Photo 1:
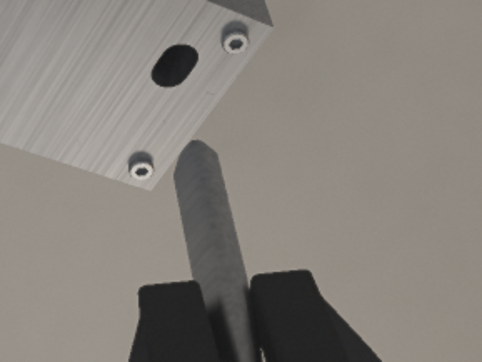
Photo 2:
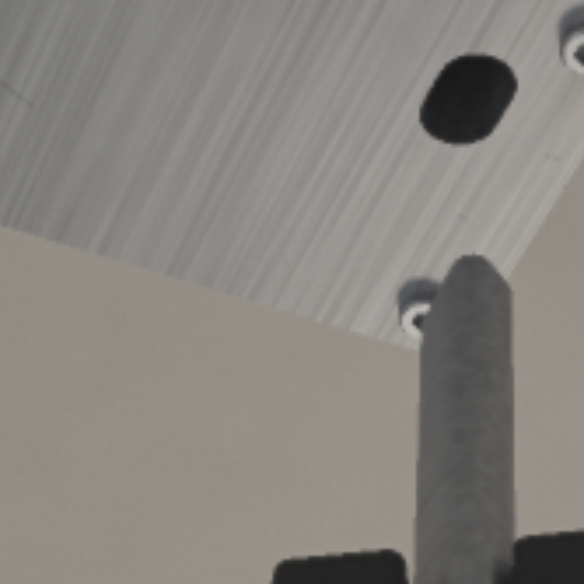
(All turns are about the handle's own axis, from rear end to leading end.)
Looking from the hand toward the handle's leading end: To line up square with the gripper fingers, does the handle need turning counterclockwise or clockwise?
counterclockwise

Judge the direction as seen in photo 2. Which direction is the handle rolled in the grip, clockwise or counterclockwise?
clockwise

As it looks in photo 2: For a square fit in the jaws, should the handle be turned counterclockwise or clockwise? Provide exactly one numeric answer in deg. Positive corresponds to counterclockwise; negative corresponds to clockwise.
31

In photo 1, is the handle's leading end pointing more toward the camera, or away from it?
away

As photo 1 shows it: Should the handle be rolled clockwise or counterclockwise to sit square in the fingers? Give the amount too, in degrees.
31 degrees counterclockwise
